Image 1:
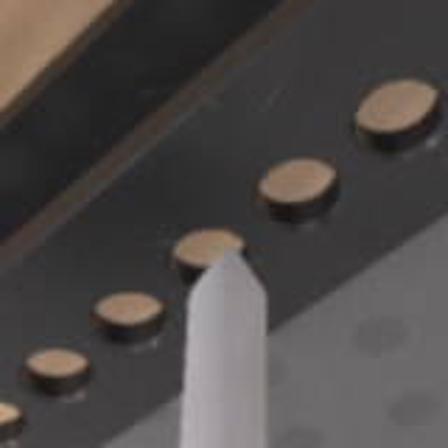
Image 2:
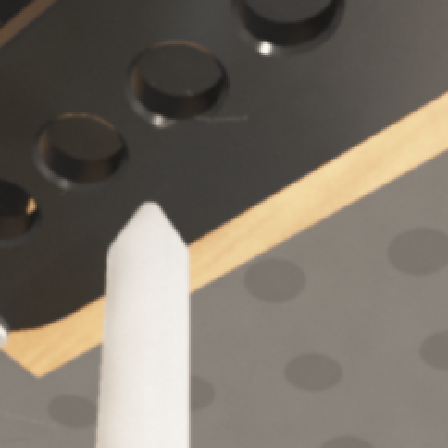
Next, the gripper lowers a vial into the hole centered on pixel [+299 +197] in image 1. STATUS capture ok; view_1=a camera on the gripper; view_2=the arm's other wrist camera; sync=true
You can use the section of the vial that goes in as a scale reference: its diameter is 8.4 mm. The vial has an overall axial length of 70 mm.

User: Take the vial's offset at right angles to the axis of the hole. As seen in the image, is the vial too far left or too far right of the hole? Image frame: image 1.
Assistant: Too far left

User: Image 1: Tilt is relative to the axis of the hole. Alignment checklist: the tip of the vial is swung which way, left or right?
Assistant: right
